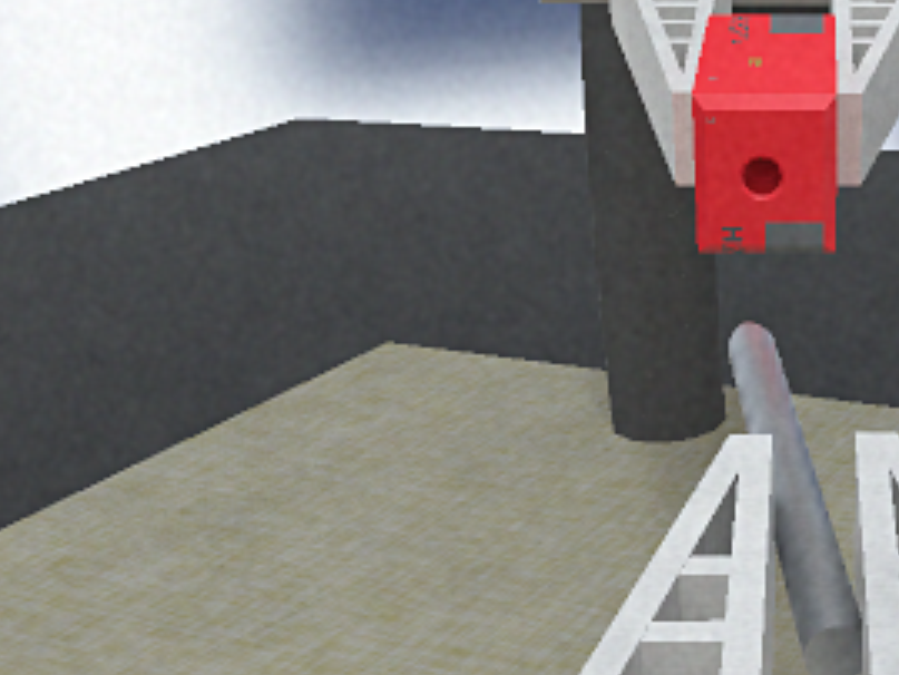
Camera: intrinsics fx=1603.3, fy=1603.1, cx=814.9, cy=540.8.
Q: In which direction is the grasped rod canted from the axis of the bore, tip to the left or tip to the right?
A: left

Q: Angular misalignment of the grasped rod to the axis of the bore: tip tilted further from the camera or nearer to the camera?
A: further

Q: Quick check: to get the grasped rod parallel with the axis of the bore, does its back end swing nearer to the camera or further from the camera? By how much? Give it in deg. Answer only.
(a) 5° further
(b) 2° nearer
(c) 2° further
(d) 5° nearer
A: a
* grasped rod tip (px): (748, 336)
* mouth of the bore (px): (761, 178)
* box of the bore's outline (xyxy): [742, 159, 781, 196]
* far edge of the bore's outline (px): (760, 196)
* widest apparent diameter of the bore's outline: 39 px
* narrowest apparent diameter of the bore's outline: 37 px
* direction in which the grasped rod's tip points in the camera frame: [-0.14, -0.48, 0.86]
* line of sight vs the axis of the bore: 20°
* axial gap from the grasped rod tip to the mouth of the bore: 60.3 mm
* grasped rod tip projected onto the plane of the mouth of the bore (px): (762, 168)
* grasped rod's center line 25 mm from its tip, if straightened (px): (740, 433)
